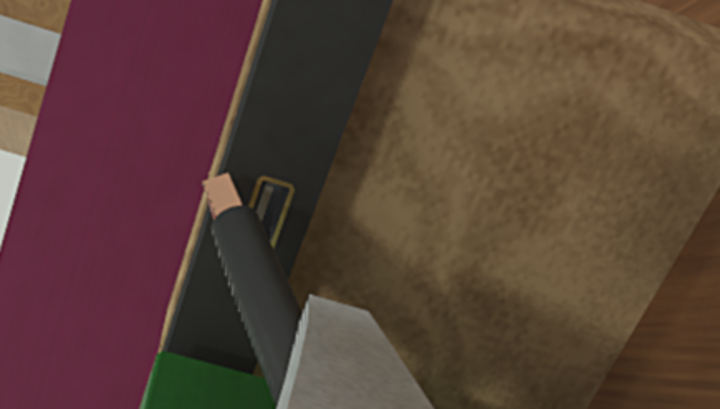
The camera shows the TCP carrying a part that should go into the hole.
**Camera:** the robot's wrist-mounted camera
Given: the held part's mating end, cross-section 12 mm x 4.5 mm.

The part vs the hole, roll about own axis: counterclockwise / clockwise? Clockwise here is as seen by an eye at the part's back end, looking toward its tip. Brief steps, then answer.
Across its tip, its midline runs from (210, 209) to (236, 200)
Matched to the hole, that would run from (210, 203) to (236, 206)
So it's rolled about 30° counterclockwise
Final answer: counterclockwise
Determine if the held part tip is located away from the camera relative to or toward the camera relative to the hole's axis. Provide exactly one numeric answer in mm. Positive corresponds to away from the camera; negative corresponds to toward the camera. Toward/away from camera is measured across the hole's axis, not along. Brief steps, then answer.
Tip at (223, 205), hole at (265, 214)
Gap along the axis ≈ 5.1 mm
Pushed straight in, it lands at (226, 190)
Its miss has a component of 18.6 px toward the camera
Scale that way ≈ 5.29 px/mm
Offset = 18.6 / 5.29 = 3.5 mm
Final answer: -3.5
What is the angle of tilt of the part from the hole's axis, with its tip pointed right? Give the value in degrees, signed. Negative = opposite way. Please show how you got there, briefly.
Tip at (223, 205)
30 mm back along its center line: (274, 326)
If it were straight, that would be at (205, 309)
The difference has a component of 70.9 px right
At about 7.06 px/mm, that's 70.9 / 7.06 = 10.0 mm
Its back end leans asin(10.0 / 30) = 19° that way, so its tip points left
Final answer: -19
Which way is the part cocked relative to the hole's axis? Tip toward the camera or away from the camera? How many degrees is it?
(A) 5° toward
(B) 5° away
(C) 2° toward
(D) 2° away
A
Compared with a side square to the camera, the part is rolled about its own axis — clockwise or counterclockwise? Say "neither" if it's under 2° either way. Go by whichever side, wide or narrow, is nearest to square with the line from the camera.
clockwise
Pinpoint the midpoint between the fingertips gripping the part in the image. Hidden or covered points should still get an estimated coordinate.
(304, 381)
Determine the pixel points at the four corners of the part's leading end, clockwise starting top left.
(201, 180), (228, 171), (244, 228), (219, 237)
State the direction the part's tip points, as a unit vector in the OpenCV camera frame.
[-0.30, -0.66, 0.69]
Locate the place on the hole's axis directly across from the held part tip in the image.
(264, 230)
